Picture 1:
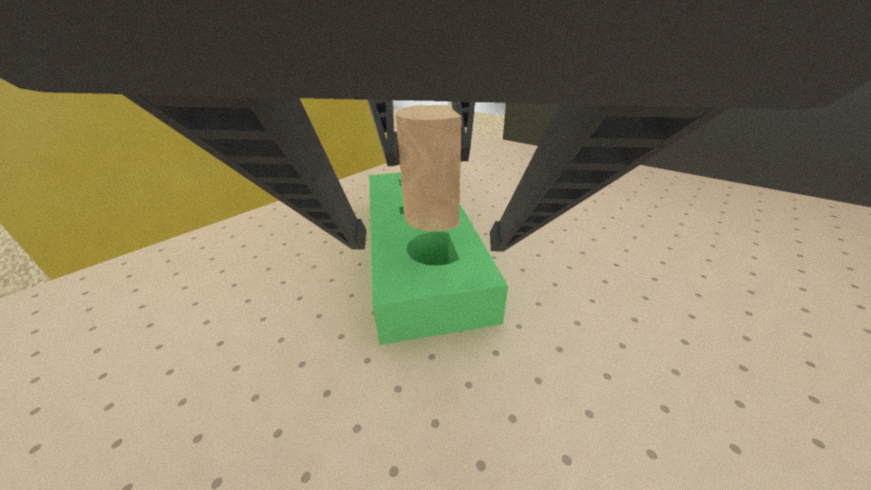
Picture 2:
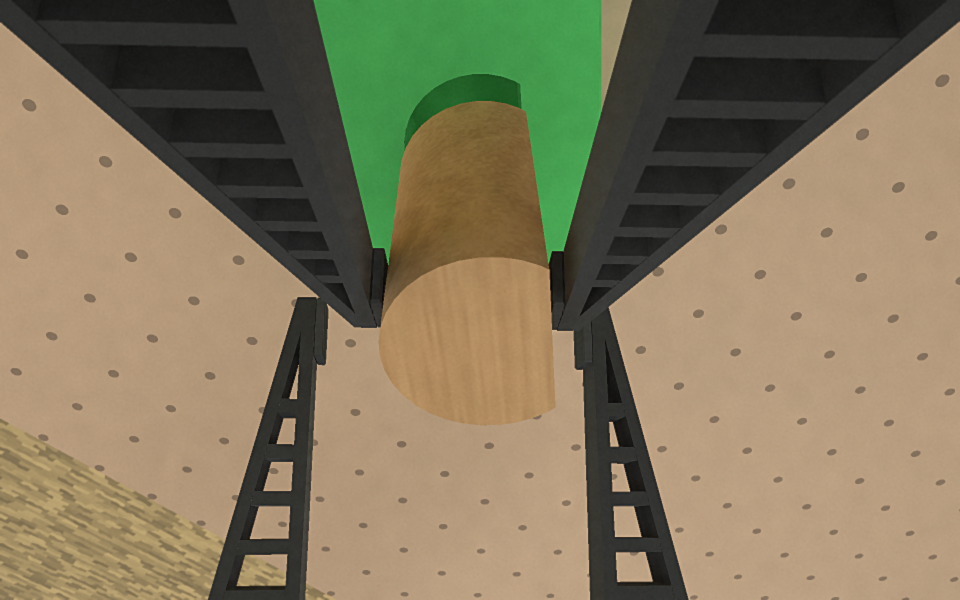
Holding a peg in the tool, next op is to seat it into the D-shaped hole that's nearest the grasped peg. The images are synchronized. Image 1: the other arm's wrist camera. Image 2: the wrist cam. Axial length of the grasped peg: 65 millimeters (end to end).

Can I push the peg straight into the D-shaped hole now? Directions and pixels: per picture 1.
Not yet. Shift the peg 3 mm to the near side. Then guide it straight in.
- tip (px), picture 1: (435, 215)
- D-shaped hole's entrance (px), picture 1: (436, 247)
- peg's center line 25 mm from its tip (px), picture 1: (434, 179)
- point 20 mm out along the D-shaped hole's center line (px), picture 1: (435, 222)
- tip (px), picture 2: (482, 178)
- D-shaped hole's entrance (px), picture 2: (480, 146)
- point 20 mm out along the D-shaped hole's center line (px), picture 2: (481, 182)
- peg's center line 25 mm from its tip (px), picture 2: (484, 232)
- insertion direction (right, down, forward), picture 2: [-0.02, -0.61, 0.79]
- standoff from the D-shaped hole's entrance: 24 mm
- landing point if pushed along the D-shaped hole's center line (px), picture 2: (481, 136)
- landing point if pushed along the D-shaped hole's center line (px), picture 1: (436, 244)
